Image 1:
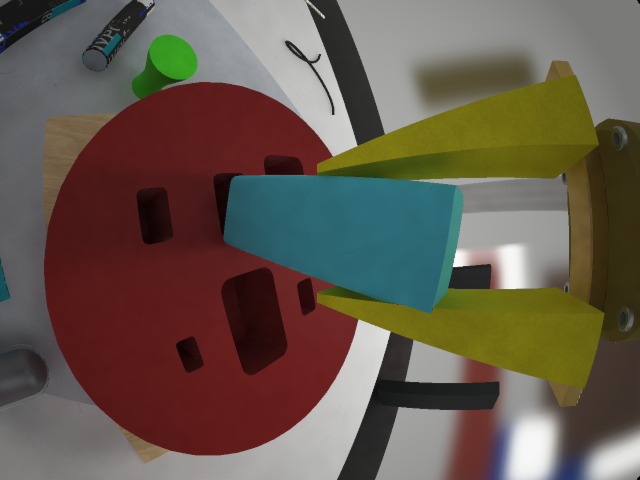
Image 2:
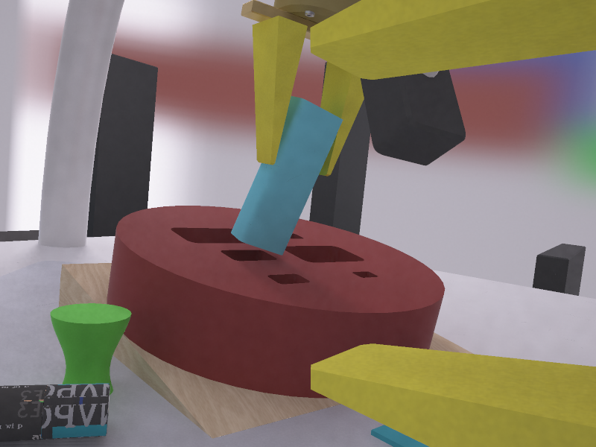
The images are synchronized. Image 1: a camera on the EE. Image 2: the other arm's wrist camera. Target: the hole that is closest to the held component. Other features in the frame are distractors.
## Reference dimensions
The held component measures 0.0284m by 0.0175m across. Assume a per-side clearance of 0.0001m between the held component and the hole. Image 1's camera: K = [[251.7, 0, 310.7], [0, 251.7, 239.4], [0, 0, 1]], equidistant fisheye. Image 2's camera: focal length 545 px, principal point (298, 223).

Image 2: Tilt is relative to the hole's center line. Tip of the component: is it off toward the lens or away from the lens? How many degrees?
Toward the lens, 5.2°
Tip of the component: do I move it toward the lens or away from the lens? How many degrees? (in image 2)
Away from the lens, 5.2°
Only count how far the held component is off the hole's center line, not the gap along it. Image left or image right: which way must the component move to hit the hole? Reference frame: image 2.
Image left
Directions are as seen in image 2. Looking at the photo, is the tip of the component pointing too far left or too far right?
It's pointing too far left.
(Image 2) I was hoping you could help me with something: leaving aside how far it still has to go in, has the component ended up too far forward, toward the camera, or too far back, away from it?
back
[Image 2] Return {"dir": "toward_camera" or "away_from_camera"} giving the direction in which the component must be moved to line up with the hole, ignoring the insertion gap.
{"dir": "toward_camera"}
